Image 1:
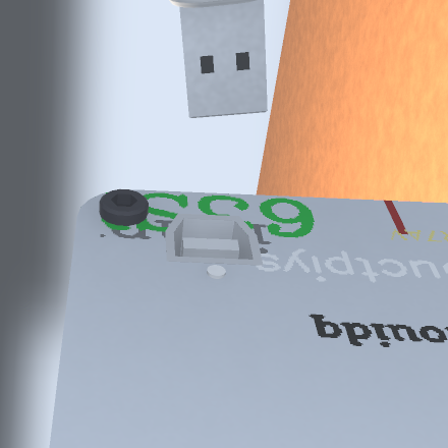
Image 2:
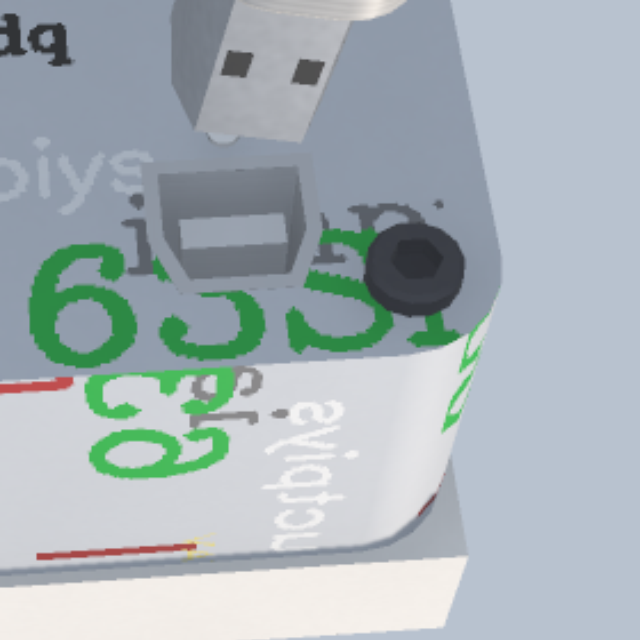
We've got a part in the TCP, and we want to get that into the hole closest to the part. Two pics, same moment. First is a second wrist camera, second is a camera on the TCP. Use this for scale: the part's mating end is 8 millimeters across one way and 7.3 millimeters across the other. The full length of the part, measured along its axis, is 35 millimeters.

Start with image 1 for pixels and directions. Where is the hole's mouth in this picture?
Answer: (211, 238)
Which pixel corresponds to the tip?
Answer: (227, 102)
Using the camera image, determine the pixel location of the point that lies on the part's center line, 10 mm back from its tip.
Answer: (221, 9)
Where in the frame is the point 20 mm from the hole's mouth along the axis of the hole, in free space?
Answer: (231, 74)
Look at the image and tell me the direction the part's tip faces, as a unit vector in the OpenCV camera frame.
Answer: [0.13, 0.85, 0.51]
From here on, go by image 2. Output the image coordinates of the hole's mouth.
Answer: (233, 222)
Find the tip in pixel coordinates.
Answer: (245, 82)
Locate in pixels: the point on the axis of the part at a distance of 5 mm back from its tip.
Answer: (267, 18)
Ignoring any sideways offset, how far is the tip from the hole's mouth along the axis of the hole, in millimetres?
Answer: 15.6 mm
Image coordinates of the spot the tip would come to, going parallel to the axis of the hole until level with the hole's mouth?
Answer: (232, 260)
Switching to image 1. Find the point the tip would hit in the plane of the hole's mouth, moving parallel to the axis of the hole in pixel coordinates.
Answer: (212, 225)
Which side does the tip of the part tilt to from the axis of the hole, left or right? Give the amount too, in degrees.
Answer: 10 degrees right
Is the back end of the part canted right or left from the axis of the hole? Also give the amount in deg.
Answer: 10 degrees left
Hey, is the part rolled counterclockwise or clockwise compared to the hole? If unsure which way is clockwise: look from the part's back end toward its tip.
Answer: clockwise
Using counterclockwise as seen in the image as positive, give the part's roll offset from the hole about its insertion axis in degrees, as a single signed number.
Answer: -4
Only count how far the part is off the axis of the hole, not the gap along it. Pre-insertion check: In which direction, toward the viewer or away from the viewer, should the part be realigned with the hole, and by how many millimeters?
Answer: Toward the viewer, 2.8 mm
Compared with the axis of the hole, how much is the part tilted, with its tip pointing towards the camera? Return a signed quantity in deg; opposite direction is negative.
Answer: 2
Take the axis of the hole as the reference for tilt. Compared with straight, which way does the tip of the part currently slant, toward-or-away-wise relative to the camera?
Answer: Toward the camera
